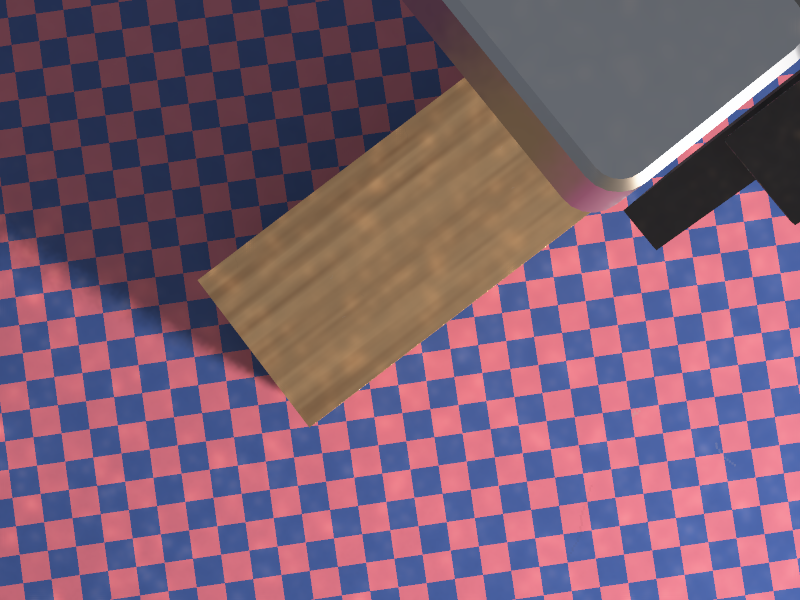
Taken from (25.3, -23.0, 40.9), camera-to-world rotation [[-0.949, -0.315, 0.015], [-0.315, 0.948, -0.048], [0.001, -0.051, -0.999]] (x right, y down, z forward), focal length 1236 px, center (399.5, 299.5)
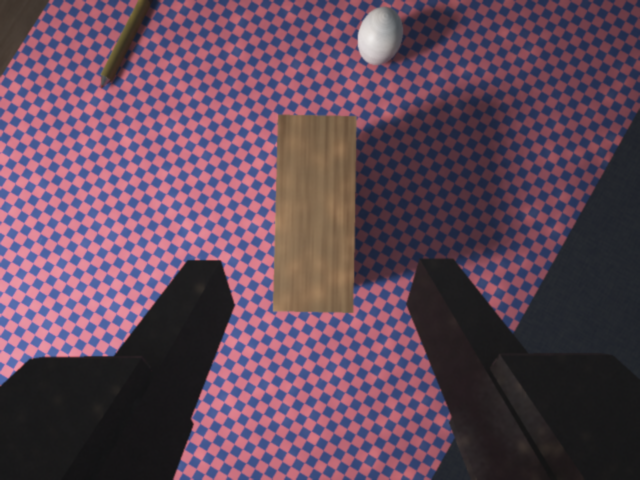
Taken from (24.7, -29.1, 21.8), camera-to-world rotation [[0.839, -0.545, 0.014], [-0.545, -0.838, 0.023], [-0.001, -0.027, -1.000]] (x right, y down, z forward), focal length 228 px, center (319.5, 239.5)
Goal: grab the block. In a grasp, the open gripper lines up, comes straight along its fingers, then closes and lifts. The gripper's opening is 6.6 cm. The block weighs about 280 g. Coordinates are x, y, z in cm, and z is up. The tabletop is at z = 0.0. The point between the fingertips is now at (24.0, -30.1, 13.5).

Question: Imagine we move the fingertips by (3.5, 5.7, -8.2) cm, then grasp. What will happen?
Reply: It's held firmly, and lifts cleanly.

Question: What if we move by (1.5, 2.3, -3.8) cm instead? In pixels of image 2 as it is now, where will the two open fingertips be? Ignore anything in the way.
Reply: (258, 219) and (382, 218)

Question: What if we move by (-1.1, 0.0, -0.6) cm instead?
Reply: (211, 296) and (380, 294)

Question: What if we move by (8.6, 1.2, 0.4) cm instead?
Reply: (413, 122) and (600, 121)

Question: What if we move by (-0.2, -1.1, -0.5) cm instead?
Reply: (244, 307) and (417, 305)

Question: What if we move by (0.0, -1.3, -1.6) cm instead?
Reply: (259, 301) and (412, 300)

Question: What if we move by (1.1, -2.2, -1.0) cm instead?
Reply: (292, 309) and (454, 308)

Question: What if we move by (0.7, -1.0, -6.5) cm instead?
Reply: (286, 273) and (388, 272)
